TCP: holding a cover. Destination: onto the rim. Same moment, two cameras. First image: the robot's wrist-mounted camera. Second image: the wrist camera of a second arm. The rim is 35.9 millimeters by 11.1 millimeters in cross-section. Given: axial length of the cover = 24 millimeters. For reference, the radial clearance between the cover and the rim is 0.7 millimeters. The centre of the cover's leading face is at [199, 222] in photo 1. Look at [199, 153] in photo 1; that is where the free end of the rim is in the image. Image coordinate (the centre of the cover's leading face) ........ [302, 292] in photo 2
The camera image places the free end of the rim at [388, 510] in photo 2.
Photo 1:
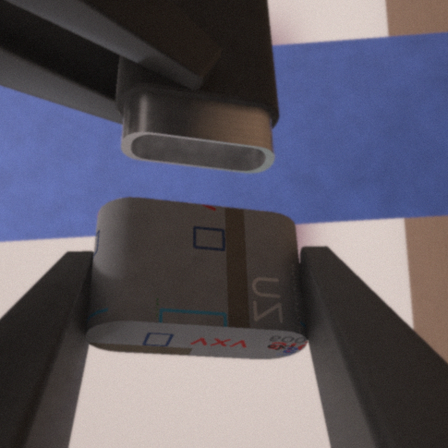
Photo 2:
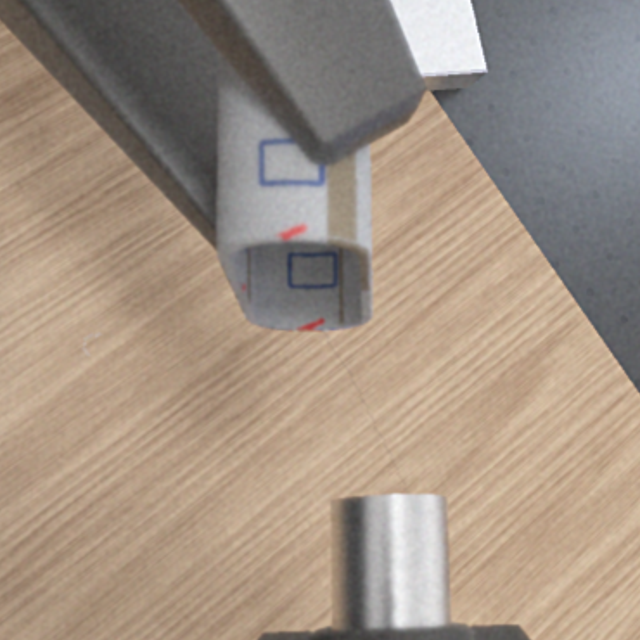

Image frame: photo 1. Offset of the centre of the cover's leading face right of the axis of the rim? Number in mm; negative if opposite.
-0.2

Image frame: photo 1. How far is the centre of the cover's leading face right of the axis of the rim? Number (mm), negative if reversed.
-0.2

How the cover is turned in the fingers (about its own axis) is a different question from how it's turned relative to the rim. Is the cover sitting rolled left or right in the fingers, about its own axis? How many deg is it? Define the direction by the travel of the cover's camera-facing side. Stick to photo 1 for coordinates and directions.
13° right

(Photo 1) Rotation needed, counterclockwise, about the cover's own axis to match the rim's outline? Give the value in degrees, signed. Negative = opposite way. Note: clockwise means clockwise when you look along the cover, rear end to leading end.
0

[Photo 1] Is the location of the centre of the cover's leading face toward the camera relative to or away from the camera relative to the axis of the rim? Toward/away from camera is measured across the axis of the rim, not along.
Toward
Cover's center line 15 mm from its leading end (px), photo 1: [199, 294]
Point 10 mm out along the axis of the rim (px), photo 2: [386, 416]
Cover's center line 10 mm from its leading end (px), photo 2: [302, 202]
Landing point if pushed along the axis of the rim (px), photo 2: [304, 511]
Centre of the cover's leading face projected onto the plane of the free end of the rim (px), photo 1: [198, 130]

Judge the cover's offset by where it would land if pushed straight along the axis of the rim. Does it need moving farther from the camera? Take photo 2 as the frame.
Yes.

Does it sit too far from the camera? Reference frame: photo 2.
No.
